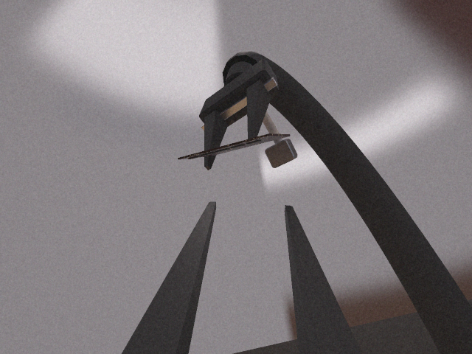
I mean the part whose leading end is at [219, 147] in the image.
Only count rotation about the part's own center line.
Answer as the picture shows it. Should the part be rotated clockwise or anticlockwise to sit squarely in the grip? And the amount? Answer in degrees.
16.0 degrees anticlockwise

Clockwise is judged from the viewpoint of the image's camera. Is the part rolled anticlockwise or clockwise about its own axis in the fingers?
clockwise

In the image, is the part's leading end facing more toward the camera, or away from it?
toward

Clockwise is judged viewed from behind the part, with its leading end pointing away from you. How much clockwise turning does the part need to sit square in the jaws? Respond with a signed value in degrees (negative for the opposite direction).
+16.0
